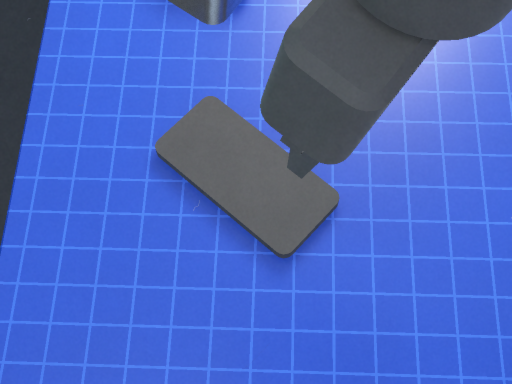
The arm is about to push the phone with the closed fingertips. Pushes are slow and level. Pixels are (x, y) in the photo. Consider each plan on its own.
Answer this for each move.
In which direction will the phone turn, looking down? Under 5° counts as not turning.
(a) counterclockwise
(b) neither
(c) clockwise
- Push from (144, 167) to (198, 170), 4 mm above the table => c
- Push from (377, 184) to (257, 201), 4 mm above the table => c
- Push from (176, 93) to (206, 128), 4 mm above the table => b
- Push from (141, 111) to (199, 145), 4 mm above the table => b
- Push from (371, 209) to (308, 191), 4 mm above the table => b
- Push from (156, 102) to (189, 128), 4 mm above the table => b
